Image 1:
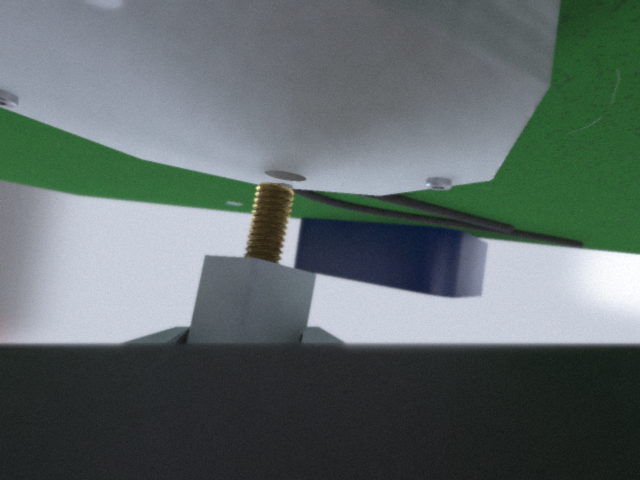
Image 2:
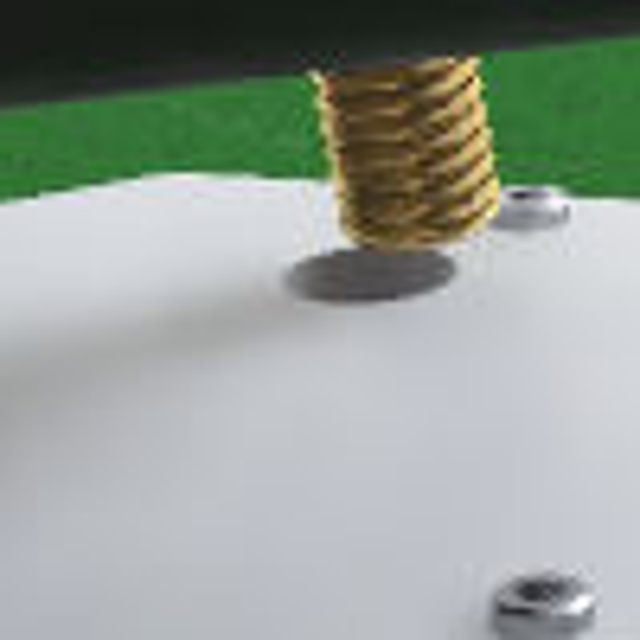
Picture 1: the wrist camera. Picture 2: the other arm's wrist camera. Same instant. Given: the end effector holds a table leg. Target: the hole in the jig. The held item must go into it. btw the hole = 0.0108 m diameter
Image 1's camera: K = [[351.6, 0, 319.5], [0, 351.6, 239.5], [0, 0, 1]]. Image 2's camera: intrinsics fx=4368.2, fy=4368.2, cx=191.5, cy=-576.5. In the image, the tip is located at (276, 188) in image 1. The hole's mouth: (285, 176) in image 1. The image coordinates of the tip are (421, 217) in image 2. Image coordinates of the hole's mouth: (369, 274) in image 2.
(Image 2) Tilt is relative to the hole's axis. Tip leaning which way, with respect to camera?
Away from the camera.
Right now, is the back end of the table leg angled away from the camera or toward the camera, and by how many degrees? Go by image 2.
Toward the camera, 7 degrees
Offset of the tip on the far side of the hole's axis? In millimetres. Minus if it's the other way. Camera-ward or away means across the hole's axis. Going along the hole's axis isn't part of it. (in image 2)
0.2
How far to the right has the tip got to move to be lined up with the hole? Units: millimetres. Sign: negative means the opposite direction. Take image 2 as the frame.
-3.4
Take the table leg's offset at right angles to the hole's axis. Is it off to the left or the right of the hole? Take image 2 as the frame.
right
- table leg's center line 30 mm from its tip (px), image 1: (253, 304)
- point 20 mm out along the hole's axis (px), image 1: (274, 254)
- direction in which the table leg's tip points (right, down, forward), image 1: [0.16, -0.97, 0.18]
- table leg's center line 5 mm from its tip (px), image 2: (407, 141)
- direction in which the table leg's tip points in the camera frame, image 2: [0.17, 0.96, 0.24]
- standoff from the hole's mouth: 3.2 mm
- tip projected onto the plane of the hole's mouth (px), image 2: (425, 268)
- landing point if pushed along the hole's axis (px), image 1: (277, 176)
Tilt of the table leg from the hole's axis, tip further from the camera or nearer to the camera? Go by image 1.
further
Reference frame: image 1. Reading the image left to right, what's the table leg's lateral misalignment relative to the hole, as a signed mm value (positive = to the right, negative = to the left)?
-2.0 mm
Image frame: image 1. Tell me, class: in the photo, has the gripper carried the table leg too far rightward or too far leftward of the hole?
It has carried it too far leftward.
